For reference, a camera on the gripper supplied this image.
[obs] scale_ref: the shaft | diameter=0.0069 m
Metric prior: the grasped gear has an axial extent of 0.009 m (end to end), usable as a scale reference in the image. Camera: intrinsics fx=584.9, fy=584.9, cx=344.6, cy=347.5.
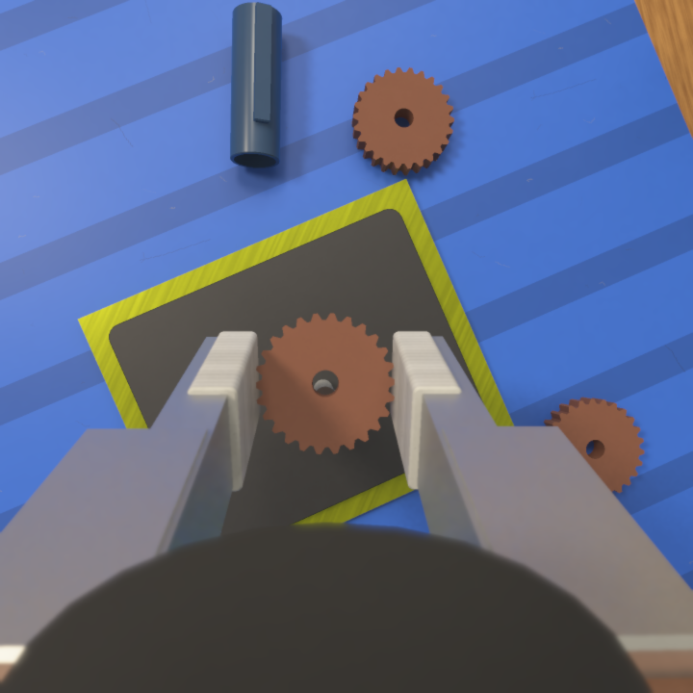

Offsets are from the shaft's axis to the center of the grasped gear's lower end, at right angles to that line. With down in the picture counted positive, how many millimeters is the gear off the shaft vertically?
-5.1 mm
